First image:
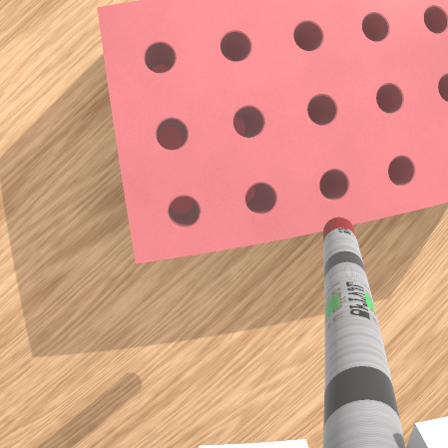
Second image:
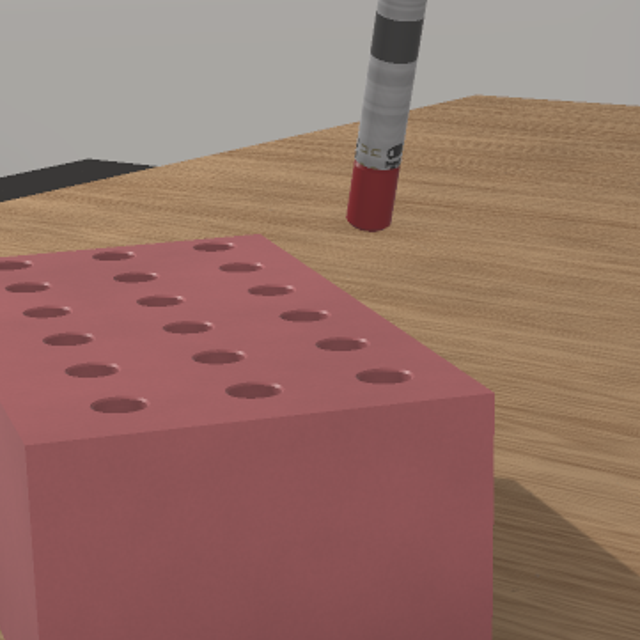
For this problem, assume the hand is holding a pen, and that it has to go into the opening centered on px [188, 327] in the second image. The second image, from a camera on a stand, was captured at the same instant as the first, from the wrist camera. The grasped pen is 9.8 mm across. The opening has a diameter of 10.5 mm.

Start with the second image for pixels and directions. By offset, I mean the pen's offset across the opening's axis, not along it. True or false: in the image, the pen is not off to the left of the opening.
True
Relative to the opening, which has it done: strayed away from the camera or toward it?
away
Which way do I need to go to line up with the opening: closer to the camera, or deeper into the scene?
Closer to the camera.
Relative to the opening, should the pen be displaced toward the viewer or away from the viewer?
Toward the viewer
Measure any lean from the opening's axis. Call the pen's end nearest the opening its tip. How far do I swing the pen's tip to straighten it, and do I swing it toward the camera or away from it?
15°, toward the camera
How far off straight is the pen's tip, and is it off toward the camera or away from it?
15°, away from the camera
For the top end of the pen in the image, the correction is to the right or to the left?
left
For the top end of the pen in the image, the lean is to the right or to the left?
right
